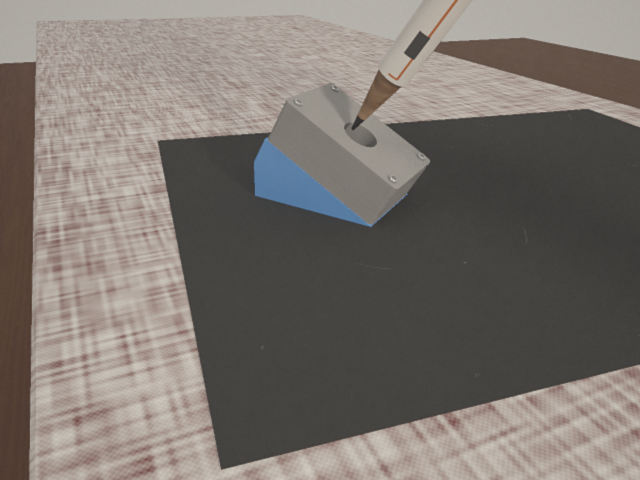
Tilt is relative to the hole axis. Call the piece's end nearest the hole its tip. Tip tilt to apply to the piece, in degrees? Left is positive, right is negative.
-5°
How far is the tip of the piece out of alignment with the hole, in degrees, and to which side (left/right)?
5 degrees, left
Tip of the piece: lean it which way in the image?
Right
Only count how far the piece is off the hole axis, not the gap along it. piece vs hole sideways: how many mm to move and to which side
5 mm, right
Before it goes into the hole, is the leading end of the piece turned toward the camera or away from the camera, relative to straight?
away
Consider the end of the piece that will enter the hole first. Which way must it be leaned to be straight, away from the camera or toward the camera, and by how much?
Toward the camera, 3°
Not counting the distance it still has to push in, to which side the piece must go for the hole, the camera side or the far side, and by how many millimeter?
To the far side, 3 mm.
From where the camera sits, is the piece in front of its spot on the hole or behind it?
in front
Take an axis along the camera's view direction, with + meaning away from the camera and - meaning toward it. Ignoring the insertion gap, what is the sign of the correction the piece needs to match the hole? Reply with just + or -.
+
